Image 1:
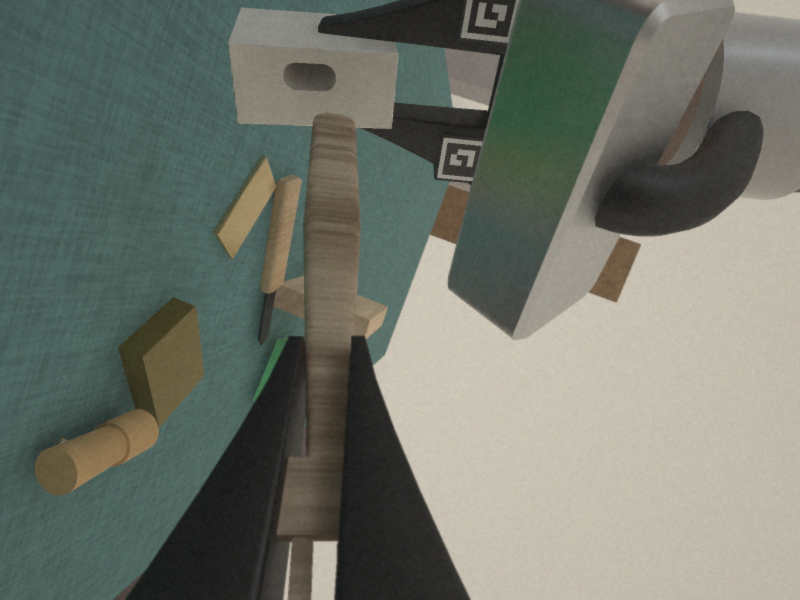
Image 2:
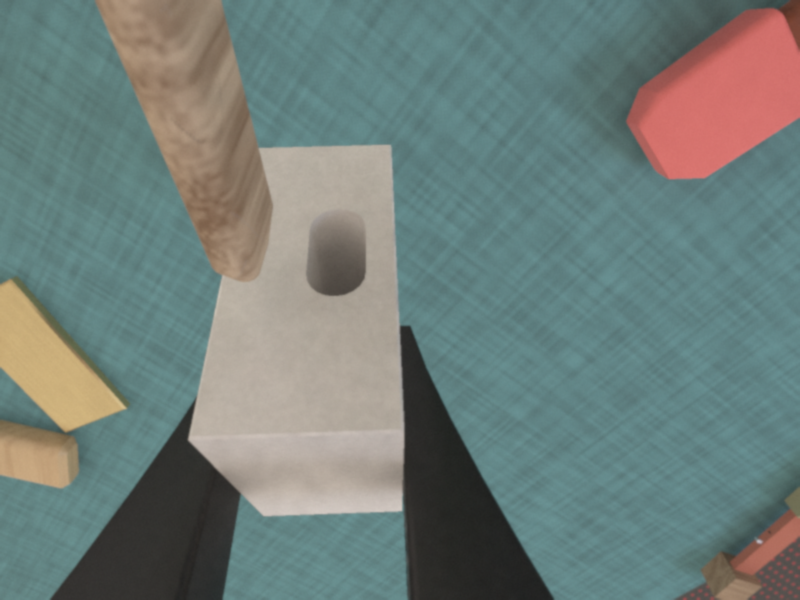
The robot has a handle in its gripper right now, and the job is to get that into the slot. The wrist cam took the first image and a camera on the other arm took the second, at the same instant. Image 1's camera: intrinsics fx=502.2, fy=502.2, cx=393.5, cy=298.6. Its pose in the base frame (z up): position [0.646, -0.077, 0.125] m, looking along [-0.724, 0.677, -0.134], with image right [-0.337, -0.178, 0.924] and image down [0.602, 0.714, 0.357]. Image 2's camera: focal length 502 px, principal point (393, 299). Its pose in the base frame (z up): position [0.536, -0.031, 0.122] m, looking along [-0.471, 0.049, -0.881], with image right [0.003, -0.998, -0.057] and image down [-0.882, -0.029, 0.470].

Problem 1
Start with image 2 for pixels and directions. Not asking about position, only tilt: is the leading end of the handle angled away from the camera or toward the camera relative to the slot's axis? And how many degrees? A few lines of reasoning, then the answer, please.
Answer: If it were straight, the handle would be seen about 42° from end-on
It's seen about 45° from end-on
Its back end leans 45 - 42 = 3° away from the camera, so its leading end points toward the camera
Answer: 3° toward
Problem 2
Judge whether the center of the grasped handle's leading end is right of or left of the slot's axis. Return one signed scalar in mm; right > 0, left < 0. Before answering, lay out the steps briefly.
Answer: Leading end at (251, 257), slot at (336, 249)
Gap along the axis ≈ 7.2 mm
Pushed straight in, it lands at (265, 294)
Its miss has a component of 80.1 px left
Scale that way ≈ 7.81 px/mm
Offset = 80.1 / 7.81 = 10.3 mm
Answer: -10.3
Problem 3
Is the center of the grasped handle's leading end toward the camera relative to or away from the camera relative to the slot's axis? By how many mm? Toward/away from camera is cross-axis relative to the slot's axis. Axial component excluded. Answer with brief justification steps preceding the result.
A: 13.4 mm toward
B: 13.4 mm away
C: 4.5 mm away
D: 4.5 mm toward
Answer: Image 2: leading end at (251, 257), slot at (336, 249)
Image 1: leading end at (334, 118), slot at (309, 77)
Let g be the gap along the axis, d the offset away from image 2's camera, and s the offset to the right in image 2
s ≈ -10.3 mm
In image 2 it looks 0.5 mm out along the axis: 0.66 g + 0.75 d + 0.09 s = 0.5
In image 1 it looks 7.2 mm across the axis (right is positive): -0.96 d - 0.28 s = 7.2
Solving: g = 7.3 mm, d = -4.5 mm
Answer: D
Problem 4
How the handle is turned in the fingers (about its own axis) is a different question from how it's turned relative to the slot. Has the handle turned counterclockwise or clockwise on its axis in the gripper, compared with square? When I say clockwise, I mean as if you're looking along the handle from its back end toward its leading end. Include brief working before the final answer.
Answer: Across its leading end, its midline runs from (239, 256) to (264, 257)
Square in the fingers, that would run from (238, 258) to (264, 256)
So it's rolled about 11° clockwise
Answer: clockwise
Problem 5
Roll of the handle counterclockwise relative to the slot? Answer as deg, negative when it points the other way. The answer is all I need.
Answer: -5
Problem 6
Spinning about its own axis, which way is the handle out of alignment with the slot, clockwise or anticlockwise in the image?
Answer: It's out clockwise.
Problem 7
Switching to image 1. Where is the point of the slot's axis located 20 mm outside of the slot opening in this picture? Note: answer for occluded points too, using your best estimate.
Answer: (309, 105)
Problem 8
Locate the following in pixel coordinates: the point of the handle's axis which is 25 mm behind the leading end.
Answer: (333, 159)
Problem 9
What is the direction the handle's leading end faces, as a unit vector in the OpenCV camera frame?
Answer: [-0.08, -0.68, 0.73]
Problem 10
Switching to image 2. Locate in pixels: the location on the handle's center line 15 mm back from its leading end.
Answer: (214, 145)
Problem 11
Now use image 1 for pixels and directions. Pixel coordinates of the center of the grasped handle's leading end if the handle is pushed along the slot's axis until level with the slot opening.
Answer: (333, 108)
